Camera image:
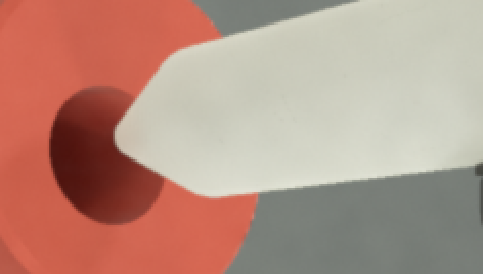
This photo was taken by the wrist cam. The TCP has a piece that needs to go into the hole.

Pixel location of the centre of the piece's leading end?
(129, 137)

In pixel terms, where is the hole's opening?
(110, 155)

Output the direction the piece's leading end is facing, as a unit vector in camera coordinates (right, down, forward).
[-0.74, 0.00, 0.67]

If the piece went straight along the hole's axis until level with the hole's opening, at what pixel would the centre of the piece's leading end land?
(106, 142)

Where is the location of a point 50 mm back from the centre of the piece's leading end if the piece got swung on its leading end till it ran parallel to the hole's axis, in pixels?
(344, 95)

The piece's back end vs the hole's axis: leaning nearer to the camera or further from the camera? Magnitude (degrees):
0°

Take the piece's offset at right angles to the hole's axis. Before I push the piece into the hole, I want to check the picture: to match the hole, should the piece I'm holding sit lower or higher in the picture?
lower

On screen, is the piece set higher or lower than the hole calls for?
higher

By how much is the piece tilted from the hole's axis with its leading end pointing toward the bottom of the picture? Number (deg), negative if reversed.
0
